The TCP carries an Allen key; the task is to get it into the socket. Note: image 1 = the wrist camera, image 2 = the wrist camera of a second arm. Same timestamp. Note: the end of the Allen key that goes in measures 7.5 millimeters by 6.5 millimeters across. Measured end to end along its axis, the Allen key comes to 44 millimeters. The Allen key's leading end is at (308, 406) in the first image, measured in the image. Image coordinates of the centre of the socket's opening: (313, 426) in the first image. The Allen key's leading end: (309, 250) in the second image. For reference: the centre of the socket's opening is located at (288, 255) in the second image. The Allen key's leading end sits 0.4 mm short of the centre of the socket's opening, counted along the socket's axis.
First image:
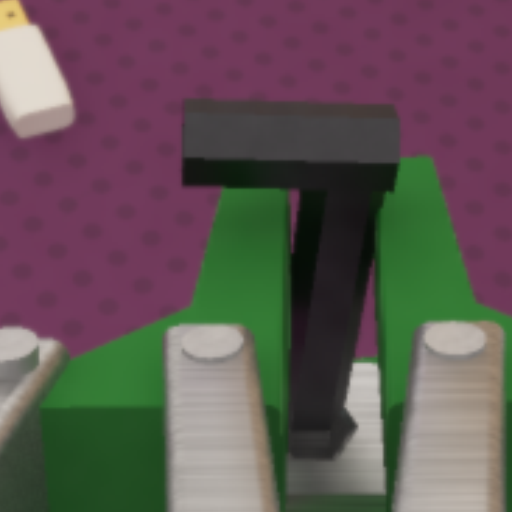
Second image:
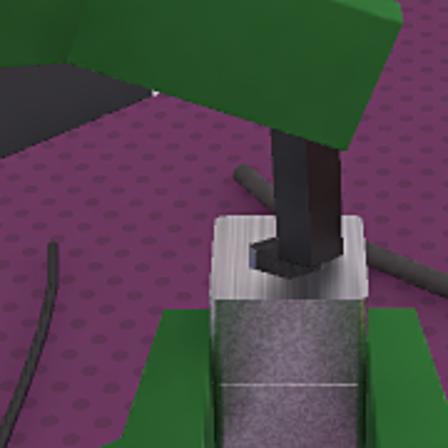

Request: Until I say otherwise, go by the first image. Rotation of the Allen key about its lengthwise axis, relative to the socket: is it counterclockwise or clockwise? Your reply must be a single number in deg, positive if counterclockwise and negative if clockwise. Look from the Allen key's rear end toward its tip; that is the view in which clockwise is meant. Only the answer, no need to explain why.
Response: 2
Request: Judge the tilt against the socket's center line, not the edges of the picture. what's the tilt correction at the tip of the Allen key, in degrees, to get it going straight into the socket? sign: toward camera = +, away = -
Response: +2°
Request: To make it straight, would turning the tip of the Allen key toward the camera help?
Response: Yes
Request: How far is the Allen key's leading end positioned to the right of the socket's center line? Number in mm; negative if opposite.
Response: -0.6
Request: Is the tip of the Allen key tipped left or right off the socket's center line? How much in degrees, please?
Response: 4° left
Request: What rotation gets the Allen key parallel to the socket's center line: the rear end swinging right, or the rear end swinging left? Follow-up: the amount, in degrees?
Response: 4° left
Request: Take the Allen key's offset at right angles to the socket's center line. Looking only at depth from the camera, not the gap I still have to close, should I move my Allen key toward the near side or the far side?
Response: Toward the near side.
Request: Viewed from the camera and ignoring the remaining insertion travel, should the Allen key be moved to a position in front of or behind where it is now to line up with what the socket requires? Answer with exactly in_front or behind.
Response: in_front
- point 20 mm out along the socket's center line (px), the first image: (318, 302)
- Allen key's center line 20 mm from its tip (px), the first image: (327, 288)
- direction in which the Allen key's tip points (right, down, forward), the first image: [-0.09, 0.68, 0.73]
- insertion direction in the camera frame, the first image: [-0.03, 0.71, 0.70]
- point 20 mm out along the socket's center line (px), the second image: (287, 73)
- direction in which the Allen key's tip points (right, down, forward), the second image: [0.05, 0.83, 0.55]
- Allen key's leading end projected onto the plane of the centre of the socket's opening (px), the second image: (309, 253)
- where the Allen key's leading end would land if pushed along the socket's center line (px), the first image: (308, 408)
